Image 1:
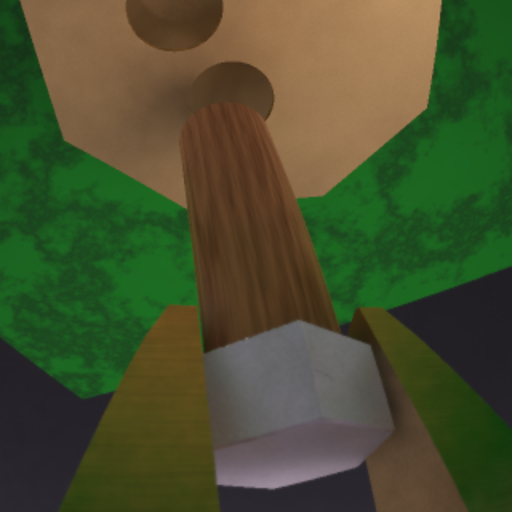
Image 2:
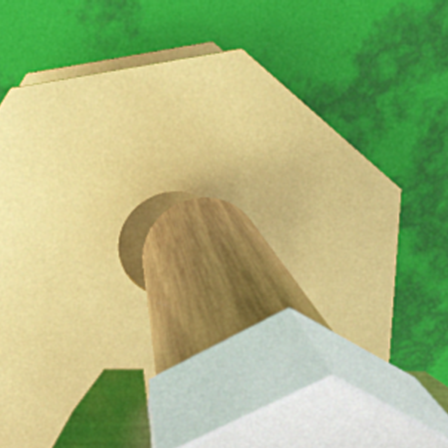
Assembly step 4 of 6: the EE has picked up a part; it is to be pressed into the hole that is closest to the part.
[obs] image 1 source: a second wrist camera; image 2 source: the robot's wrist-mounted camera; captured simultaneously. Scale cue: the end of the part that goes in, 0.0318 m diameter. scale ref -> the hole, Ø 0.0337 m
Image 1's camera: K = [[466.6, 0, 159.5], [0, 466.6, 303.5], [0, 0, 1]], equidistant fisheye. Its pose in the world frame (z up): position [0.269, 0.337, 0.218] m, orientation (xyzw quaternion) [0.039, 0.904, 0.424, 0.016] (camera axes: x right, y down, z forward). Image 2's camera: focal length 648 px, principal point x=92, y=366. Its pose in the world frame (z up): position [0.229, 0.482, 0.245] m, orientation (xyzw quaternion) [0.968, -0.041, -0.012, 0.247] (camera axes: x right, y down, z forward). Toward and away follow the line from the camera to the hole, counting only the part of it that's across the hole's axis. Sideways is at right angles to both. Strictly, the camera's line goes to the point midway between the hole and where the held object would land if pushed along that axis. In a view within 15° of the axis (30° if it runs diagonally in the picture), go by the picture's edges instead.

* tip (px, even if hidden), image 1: x=223, y=138
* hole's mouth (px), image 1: x=231, y=101
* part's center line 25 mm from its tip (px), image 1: x=235, y=180
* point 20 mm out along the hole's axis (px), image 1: x=238, y=125
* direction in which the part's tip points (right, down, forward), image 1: [-0.04, -0.79, 0.61]
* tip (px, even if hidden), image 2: x=200, y=254
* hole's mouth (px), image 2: x=172, y=246
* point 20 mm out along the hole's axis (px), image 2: x=180, y=268
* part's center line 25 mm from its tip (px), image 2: x=212, y=284
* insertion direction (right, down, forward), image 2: [0.00, -0.48, 0.88]
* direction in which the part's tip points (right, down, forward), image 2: [0.03, -0.45, 0.89]
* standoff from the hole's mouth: 21.7 mm
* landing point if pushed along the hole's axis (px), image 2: x=190, y=230
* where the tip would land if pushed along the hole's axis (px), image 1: x=217, y=111
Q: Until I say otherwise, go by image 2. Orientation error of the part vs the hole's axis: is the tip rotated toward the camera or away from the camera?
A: away
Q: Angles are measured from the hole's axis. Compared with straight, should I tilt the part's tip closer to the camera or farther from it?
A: Closer to the camera.
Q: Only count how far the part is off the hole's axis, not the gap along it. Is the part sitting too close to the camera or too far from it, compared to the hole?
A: Too close
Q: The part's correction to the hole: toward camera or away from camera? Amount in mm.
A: Away from camera, 2.4 mm.
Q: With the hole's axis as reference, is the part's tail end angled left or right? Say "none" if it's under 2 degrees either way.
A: none
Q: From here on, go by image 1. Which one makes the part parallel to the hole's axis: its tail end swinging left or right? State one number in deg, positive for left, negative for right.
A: 1
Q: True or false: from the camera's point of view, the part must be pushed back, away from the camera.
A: False
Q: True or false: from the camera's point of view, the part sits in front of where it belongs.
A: False
